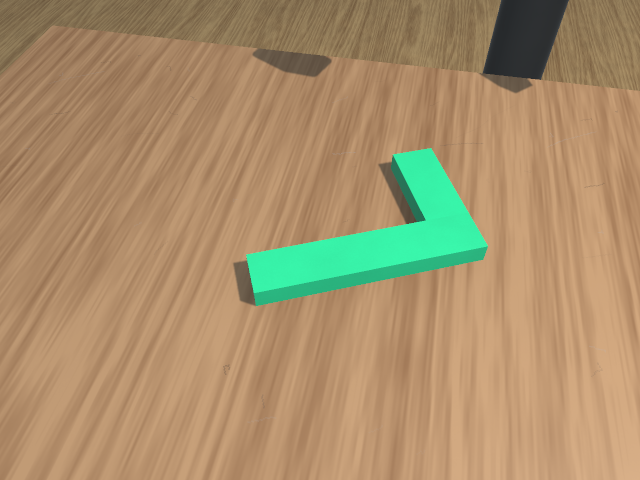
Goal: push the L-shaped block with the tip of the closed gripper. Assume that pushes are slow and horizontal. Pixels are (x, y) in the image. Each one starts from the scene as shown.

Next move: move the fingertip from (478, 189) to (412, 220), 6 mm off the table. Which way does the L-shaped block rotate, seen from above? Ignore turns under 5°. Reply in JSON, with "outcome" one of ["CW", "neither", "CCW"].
{"outcome": "neither"}

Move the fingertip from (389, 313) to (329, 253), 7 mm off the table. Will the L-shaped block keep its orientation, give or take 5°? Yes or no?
No

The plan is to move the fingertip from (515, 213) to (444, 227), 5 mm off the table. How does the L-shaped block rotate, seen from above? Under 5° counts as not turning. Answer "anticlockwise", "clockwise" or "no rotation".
no rotation
